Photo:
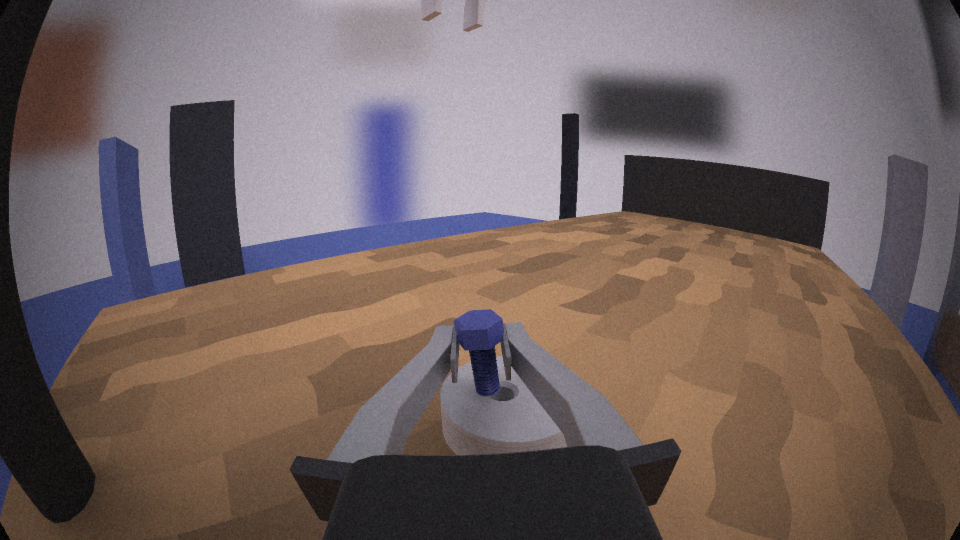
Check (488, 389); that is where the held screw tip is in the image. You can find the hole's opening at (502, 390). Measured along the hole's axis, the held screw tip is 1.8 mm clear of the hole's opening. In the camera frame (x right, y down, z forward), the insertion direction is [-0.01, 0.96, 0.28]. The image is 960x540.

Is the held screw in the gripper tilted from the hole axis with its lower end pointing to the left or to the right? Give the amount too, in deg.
right, 8°
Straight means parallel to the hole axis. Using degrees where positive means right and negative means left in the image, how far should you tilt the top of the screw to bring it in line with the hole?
8°
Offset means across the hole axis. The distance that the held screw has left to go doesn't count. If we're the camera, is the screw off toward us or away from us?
toward us
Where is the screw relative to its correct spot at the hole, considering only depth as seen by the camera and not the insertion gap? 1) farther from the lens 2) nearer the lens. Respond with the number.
2
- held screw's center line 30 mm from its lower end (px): (479, 335)
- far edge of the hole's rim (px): (502, 383)
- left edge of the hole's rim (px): (489, 390)
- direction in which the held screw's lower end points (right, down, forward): [0.13, 0.95, 0.28]
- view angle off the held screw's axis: 54°
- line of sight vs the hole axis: 53°
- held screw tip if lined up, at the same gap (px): (502, 387)
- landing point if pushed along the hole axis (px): (487, 392)
